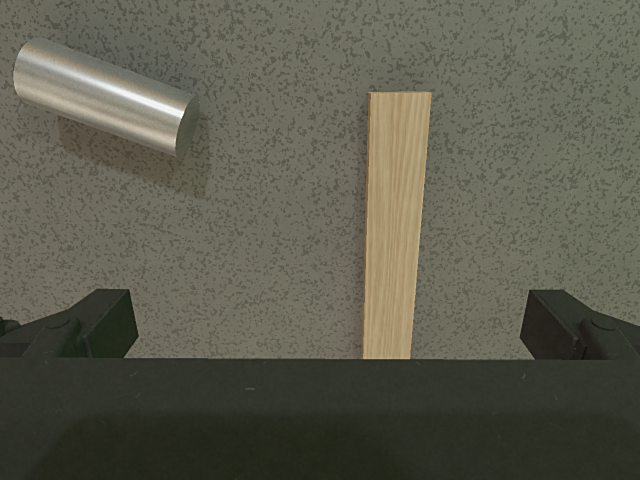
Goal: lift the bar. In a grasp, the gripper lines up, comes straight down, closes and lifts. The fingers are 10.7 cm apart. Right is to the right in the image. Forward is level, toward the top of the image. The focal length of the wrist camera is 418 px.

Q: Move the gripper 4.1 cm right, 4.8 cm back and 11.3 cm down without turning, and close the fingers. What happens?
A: It's held firmly, and lifts cleanly.
